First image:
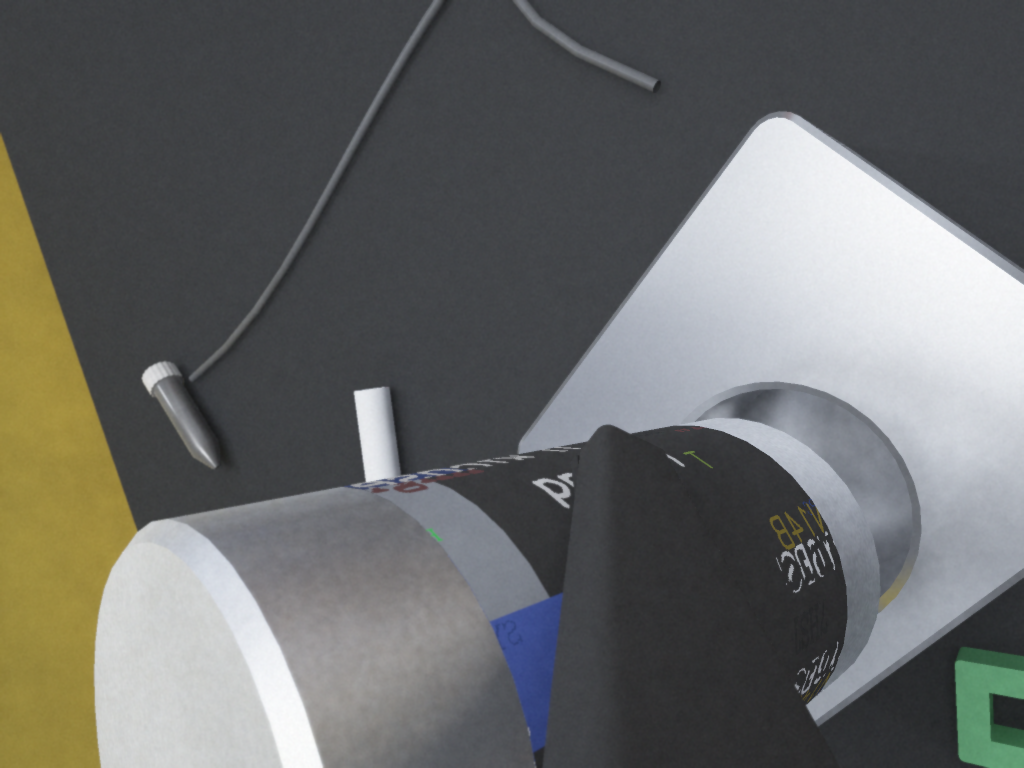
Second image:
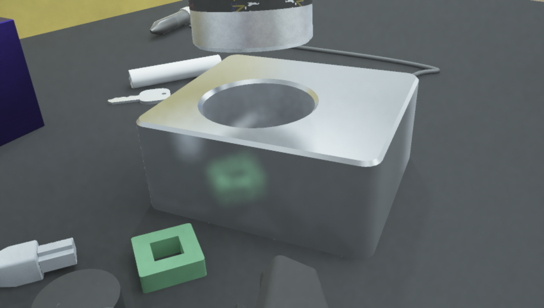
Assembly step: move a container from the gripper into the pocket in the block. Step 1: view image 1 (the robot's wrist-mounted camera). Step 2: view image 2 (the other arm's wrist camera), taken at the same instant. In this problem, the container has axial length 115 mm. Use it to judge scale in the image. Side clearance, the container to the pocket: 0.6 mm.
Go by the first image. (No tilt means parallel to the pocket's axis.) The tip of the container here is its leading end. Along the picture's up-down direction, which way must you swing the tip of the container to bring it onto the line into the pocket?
Upward
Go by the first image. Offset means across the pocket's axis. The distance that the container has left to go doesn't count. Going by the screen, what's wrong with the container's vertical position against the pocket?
It's low
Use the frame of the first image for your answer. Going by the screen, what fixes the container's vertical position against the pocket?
Bring it higher
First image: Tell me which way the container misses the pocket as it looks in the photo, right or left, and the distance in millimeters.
Right, 2.1 millimeters
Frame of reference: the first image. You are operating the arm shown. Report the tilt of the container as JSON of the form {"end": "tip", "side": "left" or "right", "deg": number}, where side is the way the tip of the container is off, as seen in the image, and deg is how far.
{"end": "tip", "side": "right", "deg": 9}
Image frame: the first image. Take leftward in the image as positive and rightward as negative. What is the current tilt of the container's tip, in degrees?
-9°
